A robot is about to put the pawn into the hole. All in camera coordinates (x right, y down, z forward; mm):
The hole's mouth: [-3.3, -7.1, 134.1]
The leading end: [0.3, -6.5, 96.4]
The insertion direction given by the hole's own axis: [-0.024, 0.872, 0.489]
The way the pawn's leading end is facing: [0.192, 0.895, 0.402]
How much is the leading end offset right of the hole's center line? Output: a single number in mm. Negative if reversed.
3
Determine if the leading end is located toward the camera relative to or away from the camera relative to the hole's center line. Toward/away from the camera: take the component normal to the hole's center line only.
Toward
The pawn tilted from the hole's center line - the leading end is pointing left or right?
Right
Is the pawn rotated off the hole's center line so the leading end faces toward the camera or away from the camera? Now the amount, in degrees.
Toward, 5°
